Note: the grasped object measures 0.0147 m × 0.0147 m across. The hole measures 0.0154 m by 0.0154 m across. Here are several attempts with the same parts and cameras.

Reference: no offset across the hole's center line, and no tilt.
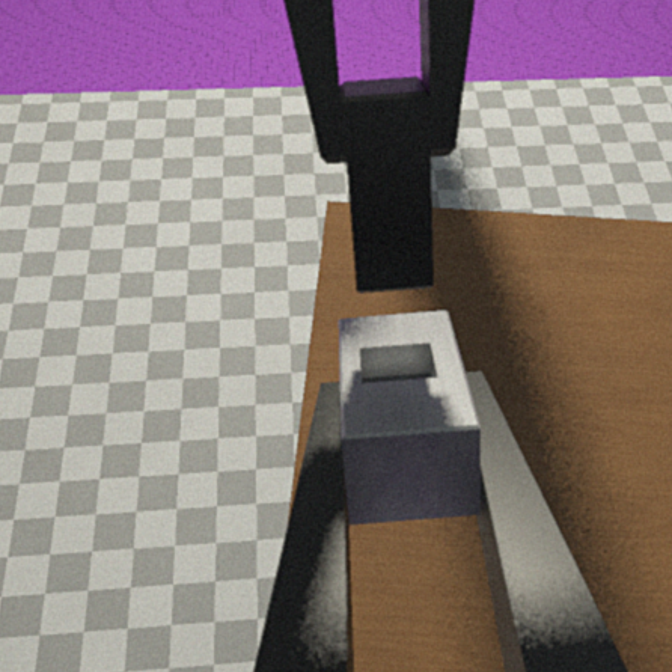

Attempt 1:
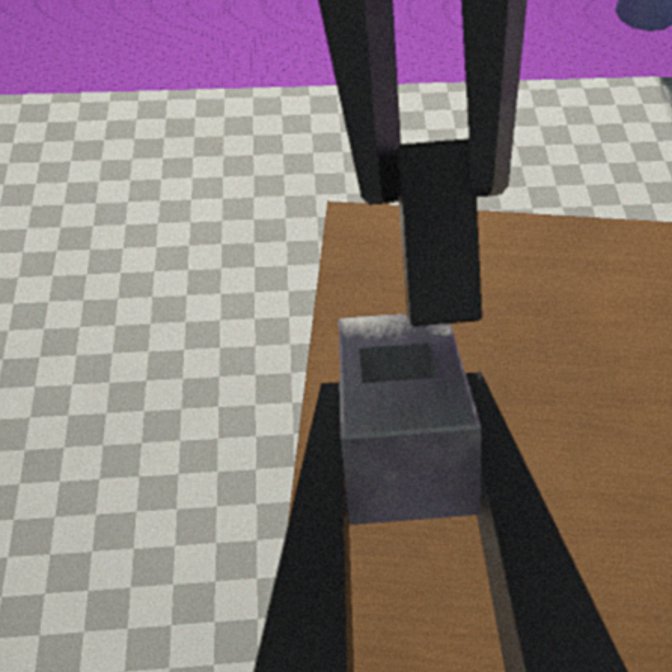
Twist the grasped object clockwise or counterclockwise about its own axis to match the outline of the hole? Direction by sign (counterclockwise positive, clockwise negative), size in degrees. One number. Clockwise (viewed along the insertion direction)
+0.6

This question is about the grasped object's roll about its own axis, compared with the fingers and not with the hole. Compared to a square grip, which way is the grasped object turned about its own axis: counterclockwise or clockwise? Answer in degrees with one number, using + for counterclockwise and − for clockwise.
+21.0

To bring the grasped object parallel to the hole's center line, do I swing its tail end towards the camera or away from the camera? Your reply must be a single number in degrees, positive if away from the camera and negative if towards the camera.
-16.9

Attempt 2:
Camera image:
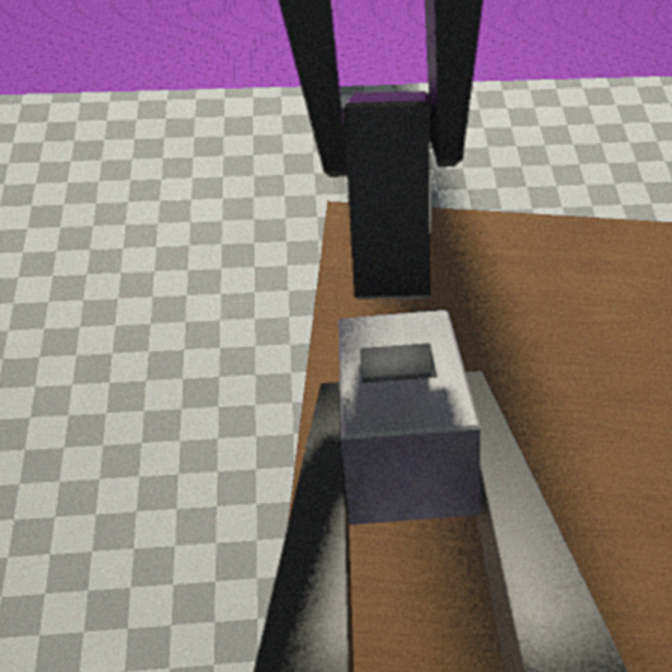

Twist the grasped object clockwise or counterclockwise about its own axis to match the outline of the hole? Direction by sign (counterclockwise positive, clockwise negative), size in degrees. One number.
+6.2

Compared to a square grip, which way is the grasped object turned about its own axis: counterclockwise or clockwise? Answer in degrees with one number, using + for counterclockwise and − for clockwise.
-6.0

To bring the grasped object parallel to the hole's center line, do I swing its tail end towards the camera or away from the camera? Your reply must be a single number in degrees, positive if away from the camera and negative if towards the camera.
-4.5

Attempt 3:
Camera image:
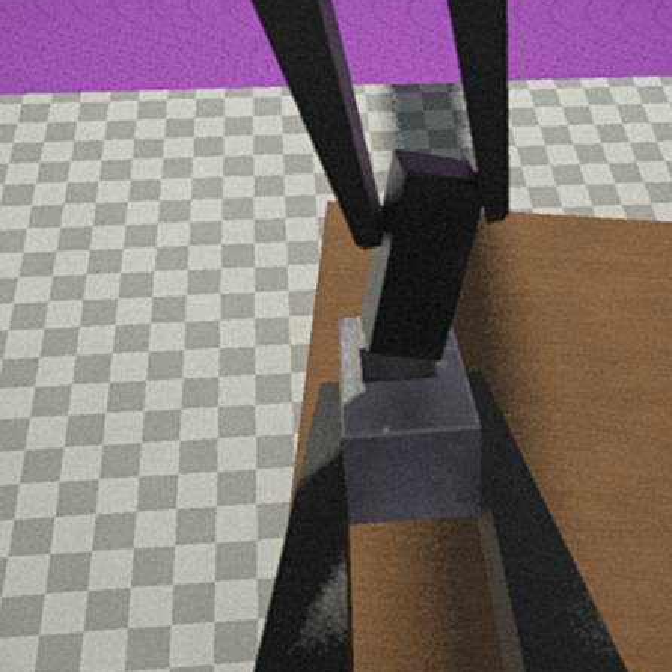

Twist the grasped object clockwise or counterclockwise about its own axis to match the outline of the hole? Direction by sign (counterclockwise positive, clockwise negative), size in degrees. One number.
-4.1

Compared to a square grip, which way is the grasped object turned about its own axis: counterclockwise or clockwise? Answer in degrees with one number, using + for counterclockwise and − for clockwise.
+10.1

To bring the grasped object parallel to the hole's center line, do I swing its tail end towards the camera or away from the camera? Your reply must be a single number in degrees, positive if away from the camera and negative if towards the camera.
-0.8

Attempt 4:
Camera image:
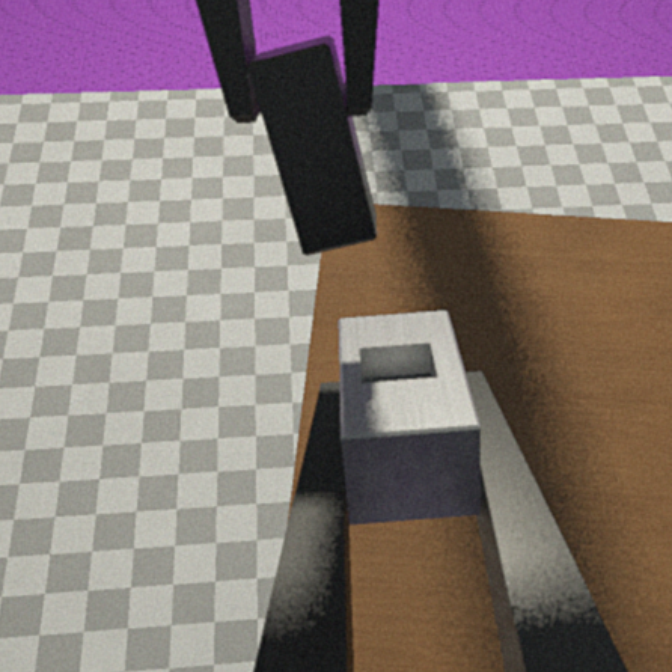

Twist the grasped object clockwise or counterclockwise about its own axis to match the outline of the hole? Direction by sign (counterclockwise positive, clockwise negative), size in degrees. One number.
+2.1

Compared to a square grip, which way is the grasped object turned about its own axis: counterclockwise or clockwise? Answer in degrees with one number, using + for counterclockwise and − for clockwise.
-0.2

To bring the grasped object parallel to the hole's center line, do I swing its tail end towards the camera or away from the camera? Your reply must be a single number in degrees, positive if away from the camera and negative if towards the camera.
-2.6

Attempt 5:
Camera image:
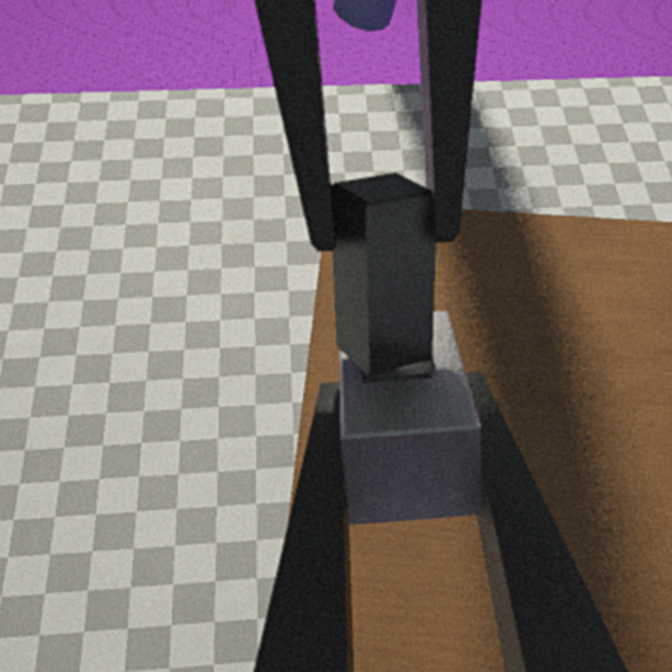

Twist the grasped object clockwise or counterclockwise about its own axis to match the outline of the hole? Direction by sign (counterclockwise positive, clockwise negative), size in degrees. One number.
-25.6

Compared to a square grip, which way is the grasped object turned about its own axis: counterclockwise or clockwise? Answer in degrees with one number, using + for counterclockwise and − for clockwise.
+25.6

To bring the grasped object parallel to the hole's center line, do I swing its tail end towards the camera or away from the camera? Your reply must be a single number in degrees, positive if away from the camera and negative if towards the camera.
-0.1

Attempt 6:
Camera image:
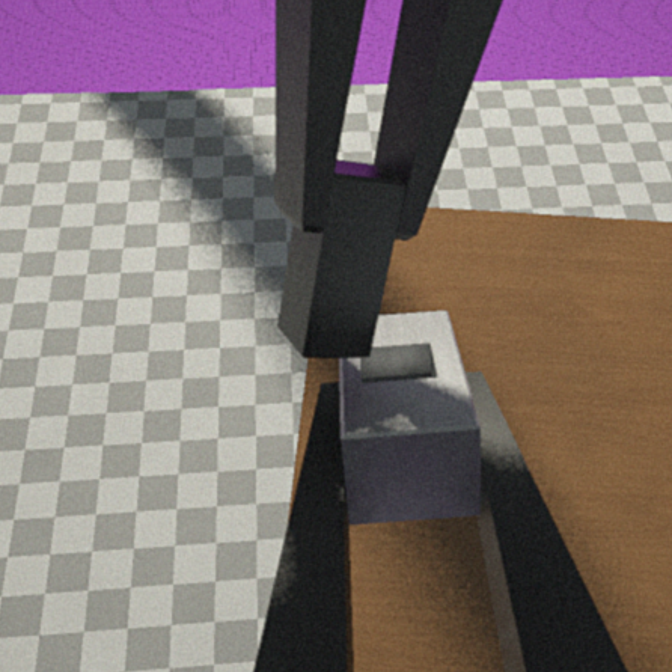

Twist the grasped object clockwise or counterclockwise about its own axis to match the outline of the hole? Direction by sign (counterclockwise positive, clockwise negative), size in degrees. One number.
-21.7

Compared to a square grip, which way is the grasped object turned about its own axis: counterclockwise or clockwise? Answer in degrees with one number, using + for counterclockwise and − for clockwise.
0.0

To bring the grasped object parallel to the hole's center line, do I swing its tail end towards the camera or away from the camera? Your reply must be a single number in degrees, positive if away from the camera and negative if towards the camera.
-5.6
